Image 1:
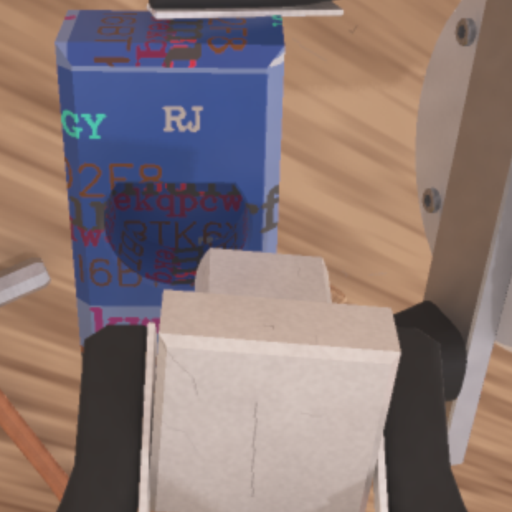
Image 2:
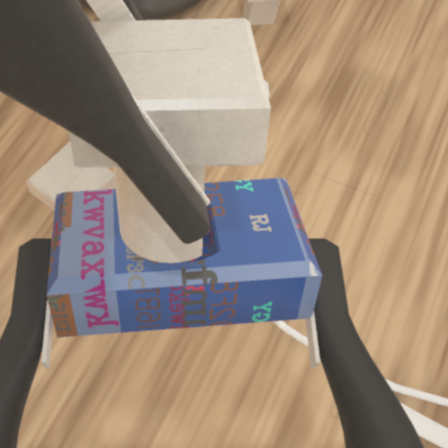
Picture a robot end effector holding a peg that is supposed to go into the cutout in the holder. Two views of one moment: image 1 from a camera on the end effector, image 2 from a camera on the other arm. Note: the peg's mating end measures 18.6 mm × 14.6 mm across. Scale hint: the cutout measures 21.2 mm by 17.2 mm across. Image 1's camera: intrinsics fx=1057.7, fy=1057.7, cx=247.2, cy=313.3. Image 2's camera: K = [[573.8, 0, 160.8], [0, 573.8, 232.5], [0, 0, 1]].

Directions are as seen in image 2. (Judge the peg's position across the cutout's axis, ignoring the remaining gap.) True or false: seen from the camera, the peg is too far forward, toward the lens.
True

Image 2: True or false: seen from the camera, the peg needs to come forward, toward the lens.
False

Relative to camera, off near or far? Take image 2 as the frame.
Near

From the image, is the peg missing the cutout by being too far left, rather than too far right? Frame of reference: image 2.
Yes

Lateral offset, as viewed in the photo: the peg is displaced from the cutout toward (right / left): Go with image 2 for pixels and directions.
Left

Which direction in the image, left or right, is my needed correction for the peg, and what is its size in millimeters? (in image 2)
Right, 2.0 mm

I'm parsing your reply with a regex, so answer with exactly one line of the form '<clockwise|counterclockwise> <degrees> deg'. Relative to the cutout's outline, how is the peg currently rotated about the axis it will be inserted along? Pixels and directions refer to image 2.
clockwise 5 deg

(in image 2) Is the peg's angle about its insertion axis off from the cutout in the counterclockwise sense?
No.

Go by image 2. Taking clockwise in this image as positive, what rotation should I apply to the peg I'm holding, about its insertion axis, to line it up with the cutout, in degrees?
-5°
